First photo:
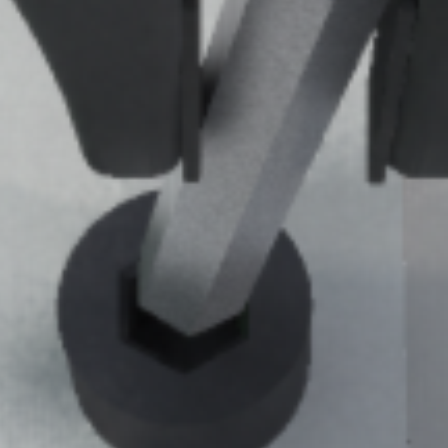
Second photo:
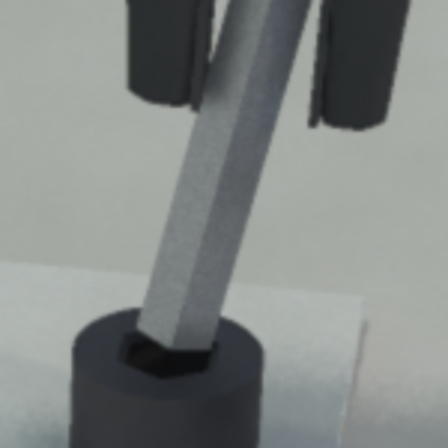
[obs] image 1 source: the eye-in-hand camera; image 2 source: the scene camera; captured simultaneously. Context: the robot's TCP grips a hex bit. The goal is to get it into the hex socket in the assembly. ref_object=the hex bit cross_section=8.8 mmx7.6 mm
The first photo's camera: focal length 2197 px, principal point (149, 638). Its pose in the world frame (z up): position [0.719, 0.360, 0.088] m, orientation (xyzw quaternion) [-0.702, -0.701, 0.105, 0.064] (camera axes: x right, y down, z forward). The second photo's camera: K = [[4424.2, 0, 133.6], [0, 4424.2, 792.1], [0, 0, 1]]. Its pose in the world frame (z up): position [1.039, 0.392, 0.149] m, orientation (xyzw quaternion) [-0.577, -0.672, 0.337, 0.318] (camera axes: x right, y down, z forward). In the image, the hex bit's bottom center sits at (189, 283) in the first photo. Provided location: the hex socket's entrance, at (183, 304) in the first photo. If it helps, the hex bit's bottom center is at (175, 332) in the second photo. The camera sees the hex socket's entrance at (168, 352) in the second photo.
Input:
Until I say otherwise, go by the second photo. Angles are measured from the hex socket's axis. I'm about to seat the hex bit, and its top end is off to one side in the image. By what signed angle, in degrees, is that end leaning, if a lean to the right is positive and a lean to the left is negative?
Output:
12°

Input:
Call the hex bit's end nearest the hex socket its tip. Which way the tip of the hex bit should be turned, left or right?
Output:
It should be turned to the right.

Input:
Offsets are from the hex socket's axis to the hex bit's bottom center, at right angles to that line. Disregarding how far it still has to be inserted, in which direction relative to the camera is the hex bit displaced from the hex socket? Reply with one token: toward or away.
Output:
away
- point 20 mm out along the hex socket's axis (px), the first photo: (170, 187)
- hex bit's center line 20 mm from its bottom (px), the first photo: (238, 161)
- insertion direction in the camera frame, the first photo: [0.06, 0.24, 0.97]
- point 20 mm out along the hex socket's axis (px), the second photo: (177, 170)
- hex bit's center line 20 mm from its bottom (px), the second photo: (225, 157)
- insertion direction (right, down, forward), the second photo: [-0.04, 0.82, 0.57]
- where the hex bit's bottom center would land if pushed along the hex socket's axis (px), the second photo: (174, 348)
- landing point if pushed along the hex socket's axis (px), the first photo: (190, 293)
